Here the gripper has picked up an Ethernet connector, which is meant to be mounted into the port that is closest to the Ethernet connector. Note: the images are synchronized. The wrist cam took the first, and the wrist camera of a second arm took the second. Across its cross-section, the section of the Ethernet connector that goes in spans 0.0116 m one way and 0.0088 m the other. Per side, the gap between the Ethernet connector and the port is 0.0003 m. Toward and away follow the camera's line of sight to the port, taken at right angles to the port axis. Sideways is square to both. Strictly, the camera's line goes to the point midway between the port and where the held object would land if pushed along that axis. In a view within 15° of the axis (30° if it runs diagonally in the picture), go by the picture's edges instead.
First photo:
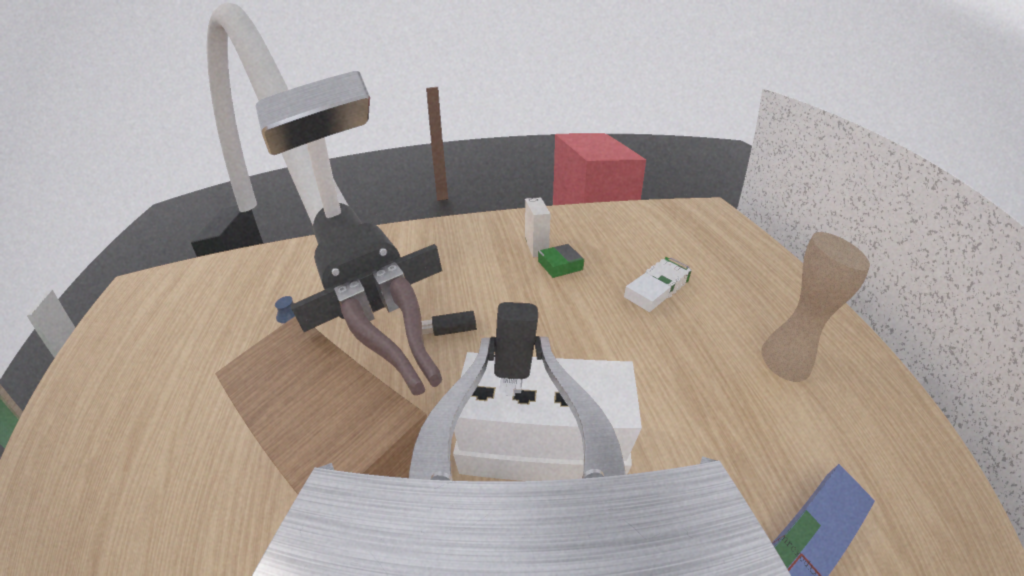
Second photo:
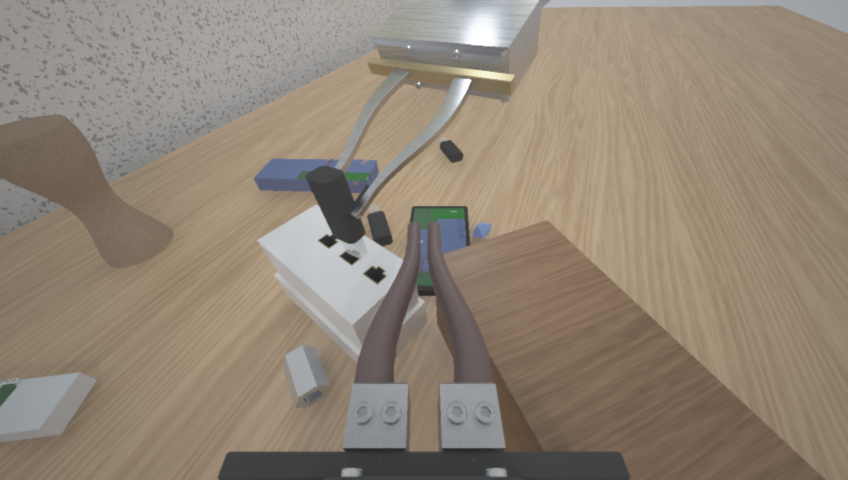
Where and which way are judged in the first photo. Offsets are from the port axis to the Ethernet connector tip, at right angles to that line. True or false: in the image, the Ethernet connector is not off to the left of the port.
False
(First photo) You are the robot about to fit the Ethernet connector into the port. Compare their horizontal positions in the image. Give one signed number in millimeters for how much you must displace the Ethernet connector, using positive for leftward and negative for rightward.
-7.9 mm
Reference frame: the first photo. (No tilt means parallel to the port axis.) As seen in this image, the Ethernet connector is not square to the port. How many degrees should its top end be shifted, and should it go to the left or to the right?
5 degrees, to the left
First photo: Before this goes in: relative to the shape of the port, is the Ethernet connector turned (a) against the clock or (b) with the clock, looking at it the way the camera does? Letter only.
a
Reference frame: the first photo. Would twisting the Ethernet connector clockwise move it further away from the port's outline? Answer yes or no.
No
